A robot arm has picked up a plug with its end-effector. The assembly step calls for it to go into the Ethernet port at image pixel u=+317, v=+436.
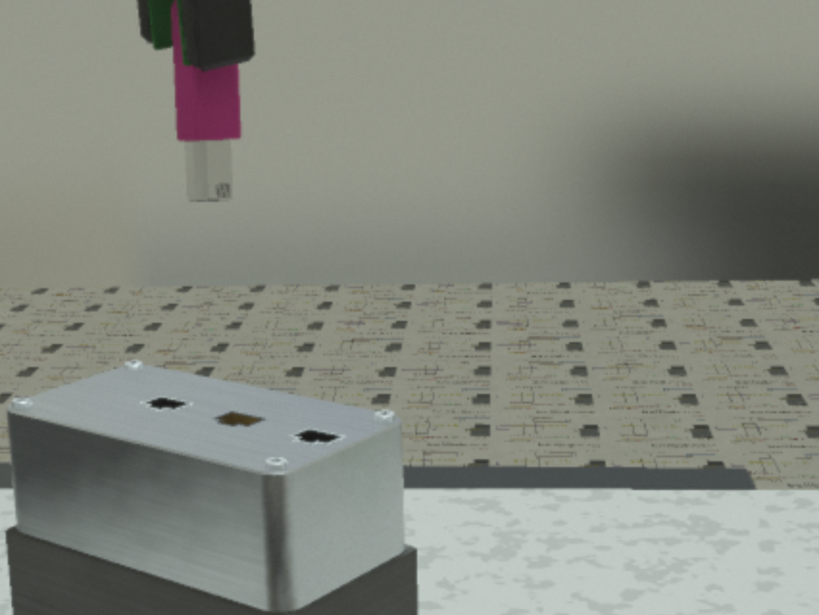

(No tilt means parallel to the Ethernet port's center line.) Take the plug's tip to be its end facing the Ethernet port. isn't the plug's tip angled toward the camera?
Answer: yes
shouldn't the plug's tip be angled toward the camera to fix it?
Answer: no
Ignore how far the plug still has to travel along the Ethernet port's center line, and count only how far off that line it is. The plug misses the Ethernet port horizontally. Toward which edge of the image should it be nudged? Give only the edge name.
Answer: right
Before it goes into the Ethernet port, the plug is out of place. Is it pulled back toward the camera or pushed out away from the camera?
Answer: Pulled back
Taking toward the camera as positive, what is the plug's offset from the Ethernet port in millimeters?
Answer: 29 mm
